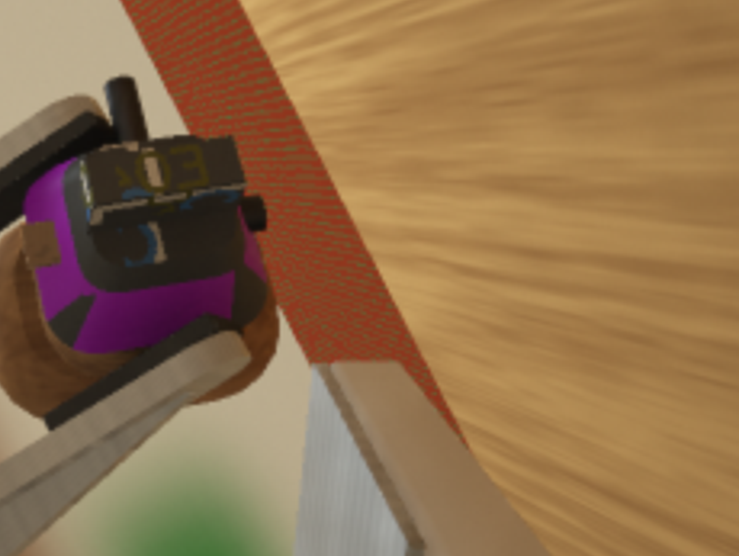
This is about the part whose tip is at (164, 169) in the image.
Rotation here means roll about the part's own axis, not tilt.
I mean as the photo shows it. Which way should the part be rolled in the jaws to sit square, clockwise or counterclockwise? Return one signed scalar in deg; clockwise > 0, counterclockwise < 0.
-17

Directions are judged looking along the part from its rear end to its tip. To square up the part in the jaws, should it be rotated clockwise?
Yes

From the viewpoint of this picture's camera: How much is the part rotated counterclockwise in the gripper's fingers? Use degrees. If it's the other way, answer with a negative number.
-17
